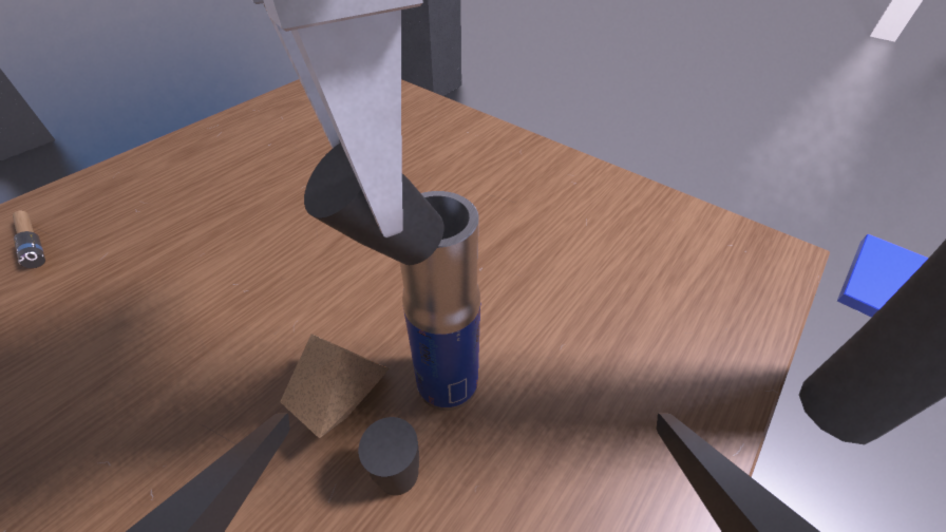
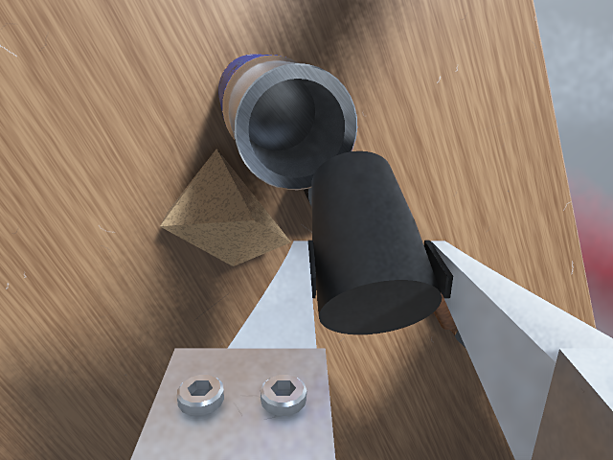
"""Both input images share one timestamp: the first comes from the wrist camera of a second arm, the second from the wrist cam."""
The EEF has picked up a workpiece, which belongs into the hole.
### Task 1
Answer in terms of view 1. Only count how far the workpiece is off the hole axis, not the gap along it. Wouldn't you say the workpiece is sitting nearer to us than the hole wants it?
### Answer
Yes

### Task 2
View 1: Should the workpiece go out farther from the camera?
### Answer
Yes

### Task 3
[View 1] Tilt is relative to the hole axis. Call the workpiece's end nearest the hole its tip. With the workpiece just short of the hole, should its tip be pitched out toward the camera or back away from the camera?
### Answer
Out toward the camera

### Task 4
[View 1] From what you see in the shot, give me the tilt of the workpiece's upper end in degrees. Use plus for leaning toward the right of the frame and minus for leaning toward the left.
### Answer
-33°

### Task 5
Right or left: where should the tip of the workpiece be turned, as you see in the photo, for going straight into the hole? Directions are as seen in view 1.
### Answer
left

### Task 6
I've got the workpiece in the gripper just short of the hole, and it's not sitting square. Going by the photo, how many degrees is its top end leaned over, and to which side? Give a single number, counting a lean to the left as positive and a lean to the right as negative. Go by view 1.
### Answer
33°

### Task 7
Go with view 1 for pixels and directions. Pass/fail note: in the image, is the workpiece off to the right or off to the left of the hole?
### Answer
Off to the left
